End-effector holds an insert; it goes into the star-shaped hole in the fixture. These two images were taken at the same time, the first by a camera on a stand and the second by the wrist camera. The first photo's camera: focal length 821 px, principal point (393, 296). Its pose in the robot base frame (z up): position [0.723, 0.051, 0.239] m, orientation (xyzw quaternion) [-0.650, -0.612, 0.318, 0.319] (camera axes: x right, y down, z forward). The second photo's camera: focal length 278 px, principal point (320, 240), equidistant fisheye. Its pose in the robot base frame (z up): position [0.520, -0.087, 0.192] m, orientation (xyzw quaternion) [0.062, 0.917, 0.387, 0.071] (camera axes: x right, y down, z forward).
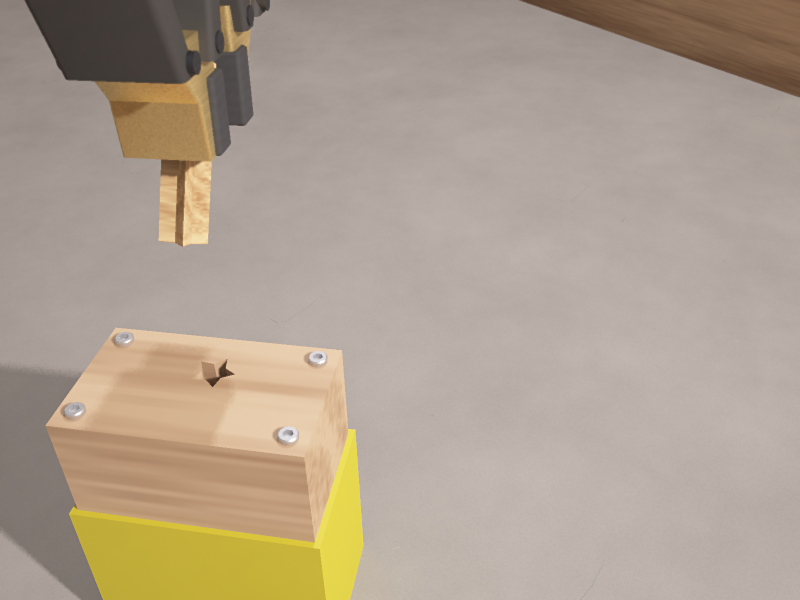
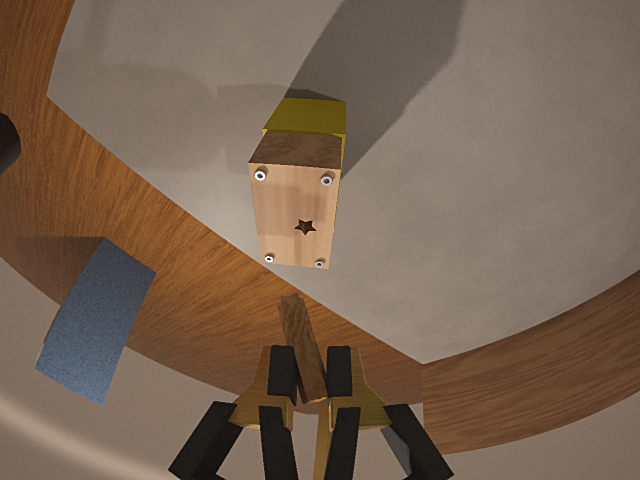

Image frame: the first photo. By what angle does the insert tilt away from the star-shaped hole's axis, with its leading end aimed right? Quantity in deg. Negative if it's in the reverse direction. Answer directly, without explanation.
-13

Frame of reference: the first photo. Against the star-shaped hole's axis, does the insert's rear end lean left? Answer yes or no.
No
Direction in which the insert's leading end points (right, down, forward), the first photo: [-0.11, 0.95, 0.28]
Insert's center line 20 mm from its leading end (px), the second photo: (301, 344)
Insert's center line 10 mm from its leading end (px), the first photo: (185, 200)
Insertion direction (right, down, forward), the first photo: [0.02, 0.80, 0.59]
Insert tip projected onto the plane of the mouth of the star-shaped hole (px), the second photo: (302, 226)
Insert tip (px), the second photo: (289, 299)
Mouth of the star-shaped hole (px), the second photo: (305, 226)
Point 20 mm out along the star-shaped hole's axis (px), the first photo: (201, 314)

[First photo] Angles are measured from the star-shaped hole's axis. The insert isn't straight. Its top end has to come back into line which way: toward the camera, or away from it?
toward

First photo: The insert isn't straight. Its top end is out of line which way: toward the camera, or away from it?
away
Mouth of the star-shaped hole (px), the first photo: (213, 372)
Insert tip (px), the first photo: (183, 241)
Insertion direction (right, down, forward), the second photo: [0.08, -0.72, 0.69]
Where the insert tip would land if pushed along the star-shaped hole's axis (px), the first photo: (211, 375)
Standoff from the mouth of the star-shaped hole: 43 mm
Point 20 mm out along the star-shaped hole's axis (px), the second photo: (300, 256)
